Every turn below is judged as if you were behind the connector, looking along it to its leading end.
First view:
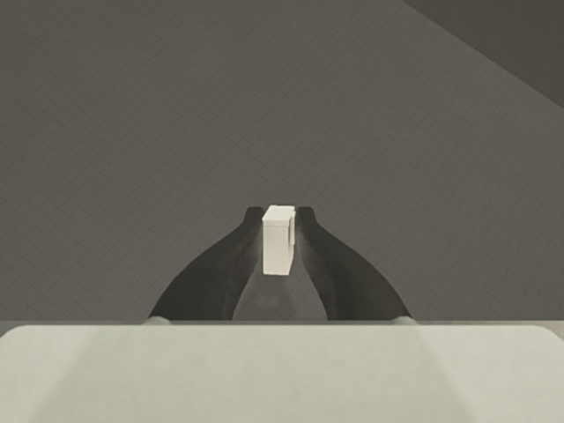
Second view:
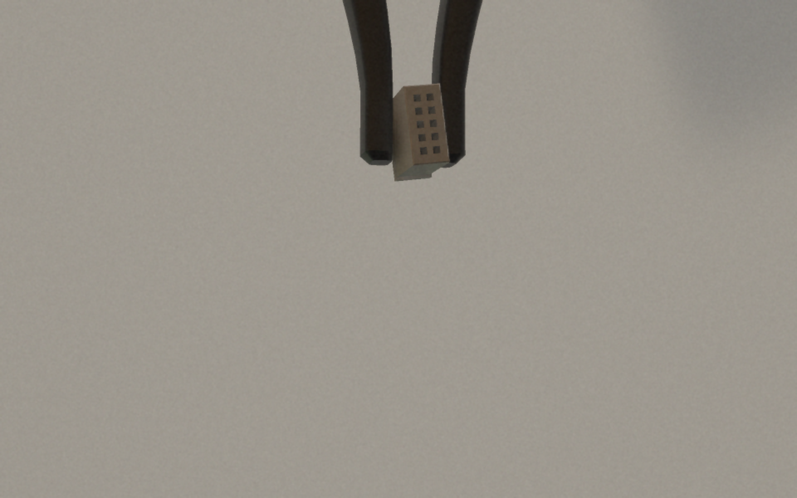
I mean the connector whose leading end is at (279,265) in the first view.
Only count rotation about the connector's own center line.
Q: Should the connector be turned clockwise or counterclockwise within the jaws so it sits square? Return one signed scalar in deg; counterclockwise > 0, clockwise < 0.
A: +7.2
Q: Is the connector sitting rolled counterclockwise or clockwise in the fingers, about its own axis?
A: Clockwise
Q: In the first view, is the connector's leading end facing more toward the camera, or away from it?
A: Away
